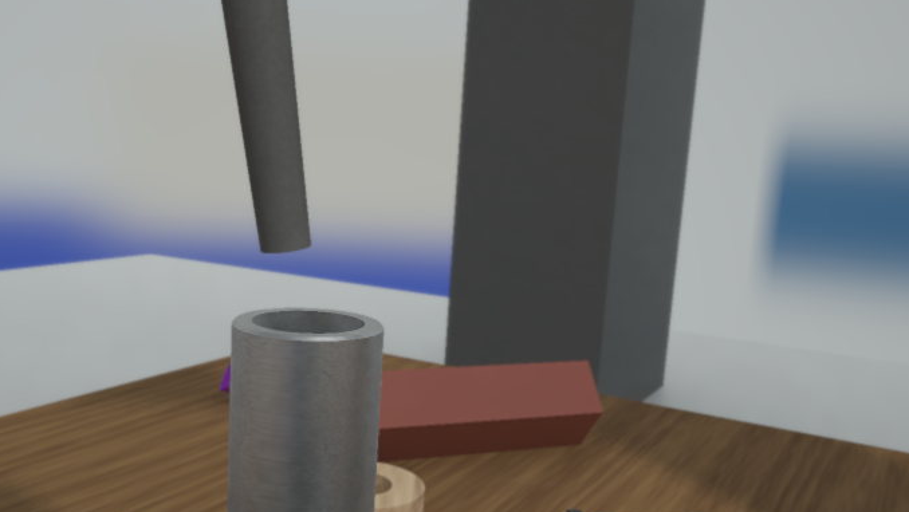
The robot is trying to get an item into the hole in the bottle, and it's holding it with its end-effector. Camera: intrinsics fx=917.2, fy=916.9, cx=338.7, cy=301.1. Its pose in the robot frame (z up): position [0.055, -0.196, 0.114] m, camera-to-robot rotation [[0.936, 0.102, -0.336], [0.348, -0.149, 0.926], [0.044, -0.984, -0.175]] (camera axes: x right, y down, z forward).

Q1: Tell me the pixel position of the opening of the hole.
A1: (308, 321)
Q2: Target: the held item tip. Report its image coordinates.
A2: (285, 248)
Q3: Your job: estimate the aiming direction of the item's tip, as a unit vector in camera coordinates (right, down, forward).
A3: [0.11, 0.97, 0.22]
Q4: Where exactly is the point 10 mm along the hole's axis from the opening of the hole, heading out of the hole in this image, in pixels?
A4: (311, 242)
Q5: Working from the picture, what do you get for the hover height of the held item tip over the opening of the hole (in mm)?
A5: 7.8
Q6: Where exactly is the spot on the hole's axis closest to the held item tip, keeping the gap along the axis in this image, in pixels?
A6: (310, 260)
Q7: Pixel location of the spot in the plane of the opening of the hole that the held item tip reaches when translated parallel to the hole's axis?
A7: (283, 304)
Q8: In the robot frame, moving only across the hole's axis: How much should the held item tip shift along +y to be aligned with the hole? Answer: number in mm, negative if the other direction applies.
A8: -9.2
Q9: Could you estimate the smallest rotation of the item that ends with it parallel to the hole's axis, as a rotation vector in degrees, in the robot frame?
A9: [-6, 7, 0]
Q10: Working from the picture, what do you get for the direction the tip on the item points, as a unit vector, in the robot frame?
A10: [0.13, 0.10, -0.99]
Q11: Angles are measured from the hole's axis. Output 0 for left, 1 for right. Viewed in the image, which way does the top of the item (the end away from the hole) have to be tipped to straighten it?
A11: 1
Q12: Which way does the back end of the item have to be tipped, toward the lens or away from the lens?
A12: Away from the lens
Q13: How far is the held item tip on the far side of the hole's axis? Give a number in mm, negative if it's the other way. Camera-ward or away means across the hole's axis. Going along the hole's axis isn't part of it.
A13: 11.3
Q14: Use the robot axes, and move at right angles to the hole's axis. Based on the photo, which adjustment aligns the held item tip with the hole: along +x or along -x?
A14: +x
